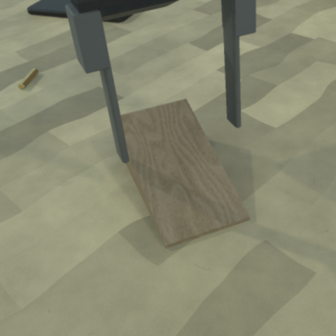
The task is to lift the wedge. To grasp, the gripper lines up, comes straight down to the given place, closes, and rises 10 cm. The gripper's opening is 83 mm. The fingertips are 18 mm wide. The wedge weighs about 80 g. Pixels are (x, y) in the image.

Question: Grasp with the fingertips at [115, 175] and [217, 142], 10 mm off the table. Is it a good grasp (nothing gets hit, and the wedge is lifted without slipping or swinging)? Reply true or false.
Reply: true
